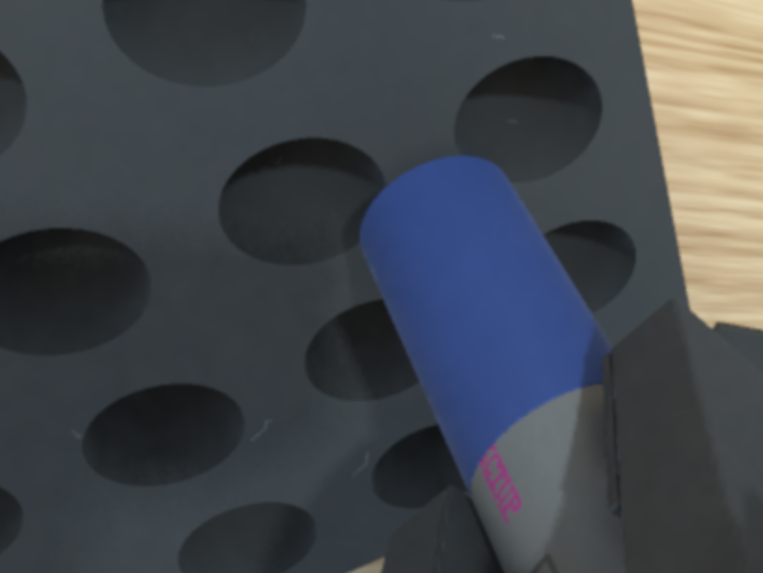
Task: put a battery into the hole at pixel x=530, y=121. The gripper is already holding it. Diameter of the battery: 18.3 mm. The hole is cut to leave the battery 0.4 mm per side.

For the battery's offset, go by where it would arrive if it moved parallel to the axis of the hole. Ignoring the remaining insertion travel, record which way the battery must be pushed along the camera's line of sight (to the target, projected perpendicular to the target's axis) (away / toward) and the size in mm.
Toward, 1.3 mm
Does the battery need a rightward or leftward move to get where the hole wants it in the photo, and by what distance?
Rightward, 14.4 mm
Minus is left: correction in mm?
14.4 mm
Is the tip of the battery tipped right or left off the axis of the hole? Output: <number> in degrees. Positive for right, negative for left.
-6
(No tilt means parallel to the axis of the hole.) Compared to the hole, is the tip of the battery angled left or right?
Left.
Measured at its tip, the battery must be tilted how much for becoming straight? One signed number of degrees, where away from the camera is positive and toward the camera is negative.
+7°
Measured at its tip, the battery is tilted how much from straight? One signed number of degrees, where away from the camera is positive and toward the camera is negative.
-7°
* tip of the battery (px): (436, 215)
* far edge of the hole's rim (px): (549, 175)
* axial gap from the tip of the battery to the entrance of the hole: 7.8 mm
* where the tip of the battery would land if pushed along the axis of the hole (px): (423, 175)
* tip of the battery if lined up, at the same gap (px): (548, 158)
